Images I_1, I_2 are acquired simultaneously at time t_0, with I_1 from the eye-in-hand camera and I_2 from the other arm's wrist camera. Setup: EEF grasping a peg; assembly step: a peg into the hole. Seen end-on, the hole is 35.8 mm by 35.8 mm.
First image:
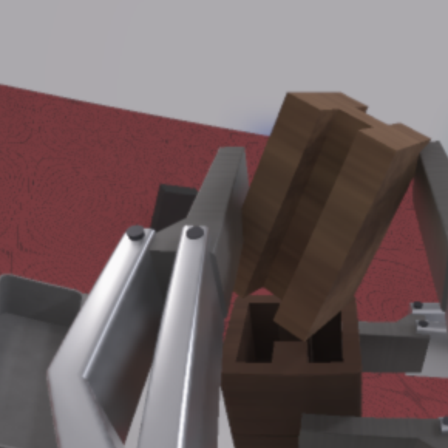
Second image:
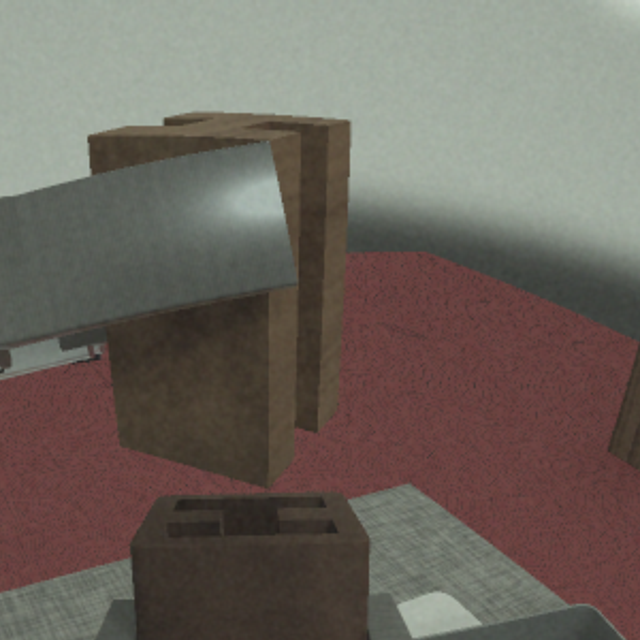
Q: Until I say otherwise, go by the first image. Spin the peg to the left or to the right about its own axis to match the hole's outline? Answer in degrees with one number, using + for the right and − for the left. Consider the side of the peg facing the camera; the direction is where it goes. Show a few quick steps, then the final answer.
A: Across its tip, its midline runs from (246, 263) to (329, 319)
Matched to the hole, that would run from (236, 273) to (335, 307)
So it's rolled about 28° to the left
Final answer: 28

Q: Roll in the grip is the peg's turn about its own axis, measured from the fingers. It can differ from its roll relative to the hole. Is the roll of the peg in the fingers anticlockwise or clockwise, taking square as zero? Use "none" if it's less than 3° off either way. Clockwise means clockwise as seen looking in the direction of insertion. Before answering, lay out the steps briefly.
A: Across its tip, its midline runs from (246, 263) to (329, 319)
Square in the fingers, that would run from (236, 273) to (335, 307)
So it's rolled about 28° clockwise
Final answer: Clockwise

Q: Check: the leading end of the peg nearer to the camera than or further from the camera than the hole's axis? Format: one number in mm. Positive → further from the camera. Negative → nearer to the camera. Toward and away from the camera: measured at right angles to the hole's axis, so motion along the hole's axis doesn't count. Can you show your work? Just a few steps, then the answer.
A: The first image: tip at (286, 291), hole at (291, 330)
The second image: tip at (232, 426), hole at (249, 514)
Let g be the gap along the axis, d the offset away from the first image's camera, and s the offset to the right in the first image
s ≈ -0.7 mm
In the first image it looks 13.6 mm out along the axis: 0.79 g + 0.62 d = 13.6
In the second image it looks -3.4 mm across the axis (right is positive): 0.99 d + 0.1 s = -3.4
Solving: g = 19.9 mm, d = -3.4 mm
Final answer: -3.4

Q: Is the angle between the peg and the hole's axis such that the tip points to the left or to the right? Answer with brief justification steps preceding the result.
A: Tip at (286, 291)
50 mm back along its center line: (344, 162)
If it were straight, that would be at (276, 150)
The difference has a component of 67.4 px to the right
At about 3.33 px/mm, that's 67.4 / 3.33 = 20.2 mm
Its tail end leans asin(20.2 / 50) = 24° that way, so its tip points to the left
Final answer: Left
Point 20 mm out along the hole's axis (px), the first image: (288, 285)
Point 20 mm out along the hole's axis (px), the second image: (247, 425)
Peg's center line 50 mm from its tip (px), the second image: (226, 200)
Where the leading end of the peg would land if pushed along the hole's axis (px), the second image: (234, 514)
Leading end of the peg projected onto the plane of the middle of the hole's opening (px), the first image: (290, 336)

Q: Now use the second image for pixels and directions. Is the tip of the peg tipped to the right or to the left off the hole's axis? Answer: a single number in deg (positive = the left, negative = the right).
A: 0
